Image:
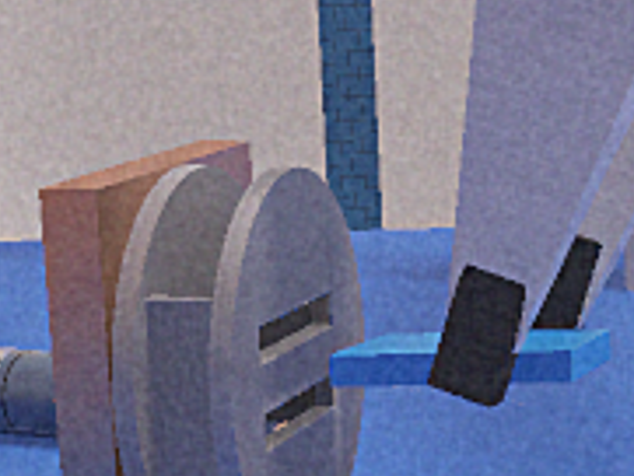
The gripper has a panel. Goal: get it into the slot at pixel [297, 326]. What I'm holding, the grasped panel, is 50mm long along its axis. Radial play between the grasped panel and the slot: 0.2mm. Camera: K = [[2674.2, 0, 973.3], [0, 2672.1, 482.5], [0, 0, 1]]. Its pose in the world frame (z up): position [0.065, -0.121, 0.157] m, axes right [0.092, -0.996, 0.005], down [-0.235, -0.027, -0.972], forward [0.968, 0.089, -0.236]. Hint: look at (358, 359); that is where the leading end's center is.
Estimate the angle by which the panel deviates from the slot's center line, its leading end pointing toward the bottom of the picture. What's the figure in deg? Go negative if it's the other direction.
+2.4
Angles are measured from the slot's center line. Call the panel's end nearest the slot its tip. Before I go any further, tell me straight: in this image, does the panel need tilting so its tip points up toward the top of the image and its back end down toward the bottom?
Yes
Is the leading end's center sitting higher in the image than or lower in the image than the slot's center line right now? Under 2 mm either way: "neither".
Lower
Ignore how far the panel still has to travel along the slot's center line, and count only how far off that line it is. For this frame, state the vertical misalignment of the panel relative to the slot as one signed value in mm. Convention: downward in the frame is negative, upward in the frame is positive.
-6.7 mm
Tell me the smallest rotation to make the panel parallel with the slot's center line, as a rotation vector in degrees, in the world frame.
[2, 0, -3]
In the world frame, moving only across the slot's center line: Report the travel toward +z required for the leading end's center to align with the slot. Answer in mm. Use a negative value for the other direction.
+6.7
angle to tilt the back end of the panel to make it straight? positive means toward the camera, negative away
+2.4°
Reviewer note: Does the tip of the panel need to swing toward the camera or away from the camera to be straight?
The tip needs to swing 2.4° away from the camera.
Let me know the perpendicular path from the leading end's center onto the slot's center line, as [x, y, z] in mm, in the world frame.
[0.2, 0.0, 6.7]
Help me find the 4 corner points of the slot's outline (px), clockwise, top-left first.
(259, 329), (329, 293), (331, 324), (261, 362)
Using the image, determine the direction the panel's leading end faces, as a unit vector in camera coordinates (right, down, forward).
[-1.00, 0.02, 0.05]
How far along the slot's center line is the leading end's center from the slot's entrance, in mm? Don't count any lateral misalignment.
13.1 mm
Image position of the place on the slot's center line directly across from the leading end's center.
(357, 328)
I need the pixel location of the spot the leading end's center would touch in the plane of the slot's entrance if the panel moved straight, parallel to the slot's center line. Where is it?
(298, 358)
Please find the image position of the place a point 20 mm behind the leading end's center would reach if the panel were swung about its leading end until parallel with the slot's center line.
(450, 361)
